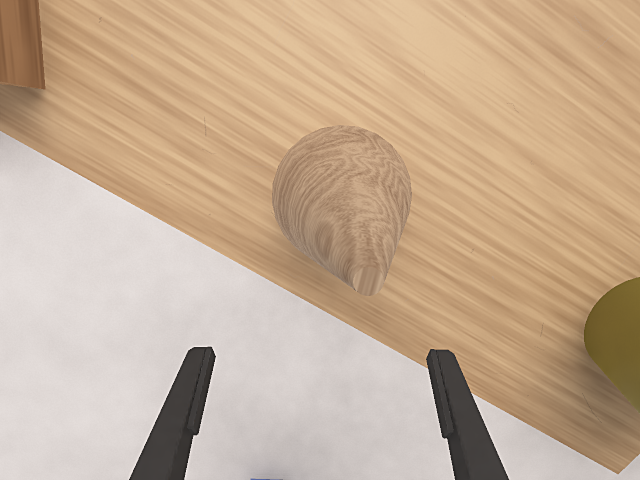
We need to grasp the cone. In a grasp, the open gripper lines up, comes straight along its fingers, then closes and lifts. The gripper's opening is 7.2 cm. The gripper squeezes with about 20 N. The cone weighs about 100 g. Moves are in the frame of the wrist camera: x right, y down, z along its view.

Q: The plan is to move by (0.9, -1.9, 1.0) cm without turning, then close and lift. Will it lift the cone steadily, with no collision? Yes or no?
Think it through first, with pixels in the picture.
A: Open fingertips: (247, 290) and (444, 292)
Their height above the table: 6.5 cm
Way in: clear.
Between the pads: nothing. They close 0.6 cm to the side of it.
Answer: No

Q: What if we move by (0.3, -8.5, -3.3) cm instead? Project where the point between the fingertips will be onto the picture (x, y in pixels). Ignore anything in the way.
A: (334, 52)

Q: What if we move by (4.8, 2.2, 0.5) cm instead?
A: (456, 410)

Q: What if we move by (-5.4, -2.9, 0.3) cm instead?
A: (163, 265)

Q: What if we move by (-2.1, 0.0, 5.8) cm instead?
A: (278, 316)

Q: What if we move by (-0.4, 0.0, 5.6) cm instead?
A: (311, 317)

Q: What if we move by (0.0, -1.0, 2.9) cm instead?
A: (320, 306)

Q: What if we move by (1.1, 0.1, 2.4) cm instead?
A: (348, 336)
